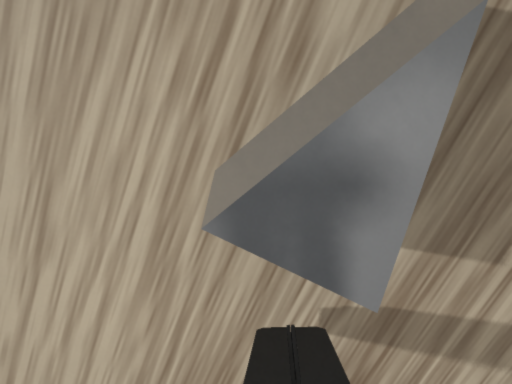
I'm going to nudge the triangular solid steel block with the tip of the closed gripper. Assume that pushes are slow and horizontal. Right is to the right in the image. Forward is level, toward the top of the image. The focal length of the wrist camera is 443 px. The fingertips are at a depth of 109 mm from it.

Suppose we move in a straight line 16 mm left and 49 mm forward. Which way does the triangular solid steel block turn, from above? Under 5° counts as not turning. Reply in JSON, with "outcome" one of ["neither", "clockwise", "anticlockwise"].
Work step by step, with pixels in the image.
The push goes from (290, 337) to (217, 147).
In the image, it goes mostly up.
The center of mass is at (334, 166). Projected to the push's height, it's at (332, 161).
The push's line passes left of the center of mass.
Pushing up, left of the center of mass, turns it clockwise.
Answer: {"outcome": "clockwise"}
